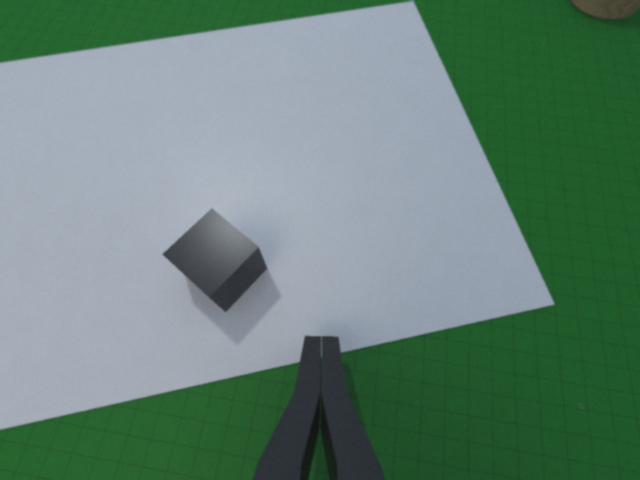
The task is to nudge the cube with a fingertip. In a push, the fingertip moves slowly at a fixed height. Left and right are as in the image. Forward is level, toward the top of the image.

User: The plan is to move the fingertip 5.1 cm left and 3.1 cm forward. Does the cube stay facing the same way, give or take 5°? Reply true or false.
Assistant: false

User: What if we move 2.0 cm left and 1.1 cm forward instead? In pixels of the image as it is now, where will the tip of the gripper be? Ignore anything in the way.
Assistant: (272, 325)

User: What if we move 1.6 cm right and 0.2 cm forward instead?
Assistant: (361, 347)
